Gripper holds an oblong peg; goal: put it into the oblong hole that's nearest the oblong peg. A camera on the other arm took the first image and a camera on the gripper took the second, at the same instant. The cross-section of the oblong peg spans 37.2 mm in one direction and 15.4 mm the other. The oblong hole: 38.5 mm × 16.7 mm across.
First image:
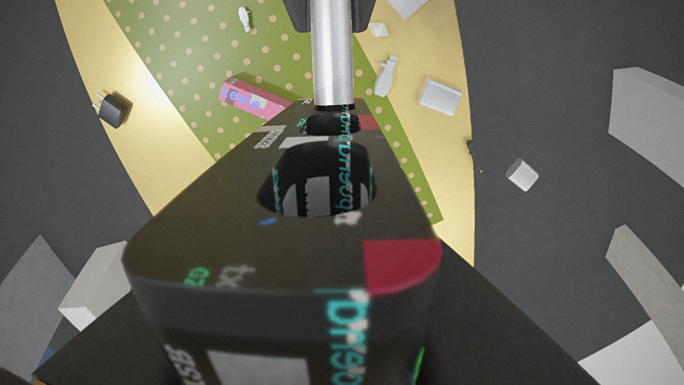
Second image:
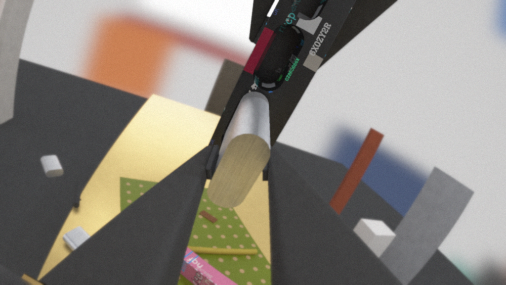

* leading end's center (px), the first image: [334, 101]
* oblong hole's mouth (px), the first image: [335, 105]
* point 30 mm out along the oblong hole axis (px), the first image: [334, 36]
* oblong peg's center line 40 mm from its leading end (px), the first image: [331, 8]
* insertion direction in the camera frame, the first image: [0.02, 0.92, 0.38]
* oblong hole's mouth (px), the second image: [242, 125]
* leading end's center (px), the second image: [245, 122]
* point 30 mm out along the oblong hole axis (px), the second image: [237, 150]
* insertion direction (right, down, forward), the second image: [0.04, -0.44, 0.90]
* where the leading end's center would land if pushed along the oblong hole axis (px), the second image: [246, 120]
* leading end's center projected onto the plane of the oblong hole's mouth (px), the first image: [334, 106]
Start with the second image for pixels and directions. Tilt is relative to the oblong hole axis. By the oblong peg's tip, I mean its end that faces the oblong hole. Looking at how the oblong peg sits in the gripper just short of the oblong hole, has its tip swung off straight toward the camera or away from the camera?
Its tip has swung 3° toward the camera.
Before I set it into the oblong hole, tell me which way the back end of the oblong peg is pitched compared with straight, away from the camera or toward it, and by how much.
Away from the camera by 3°
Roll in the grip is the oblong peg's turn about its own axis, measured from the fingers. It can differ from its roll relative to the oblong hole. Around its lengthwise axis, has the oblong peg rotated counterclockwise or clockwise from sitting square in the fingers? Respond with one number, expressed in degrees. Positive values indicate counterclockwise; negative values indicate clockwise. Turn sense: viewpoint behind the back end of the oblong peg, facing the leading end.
-25
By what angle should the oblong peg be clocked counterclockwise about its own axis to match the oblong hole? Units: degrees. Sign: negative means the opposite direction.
-1
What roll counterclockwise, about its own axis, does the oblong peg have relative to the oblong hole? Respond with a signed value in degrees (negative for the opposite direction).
1
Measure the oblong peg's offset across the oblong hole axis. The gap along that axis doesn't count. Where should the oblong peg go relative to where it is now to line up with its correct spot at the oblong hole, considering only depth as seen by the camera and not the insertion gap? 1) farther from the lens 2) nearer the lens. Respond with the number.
1
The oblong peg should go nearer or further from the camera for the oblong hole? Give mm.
Further, 3.5 mm.
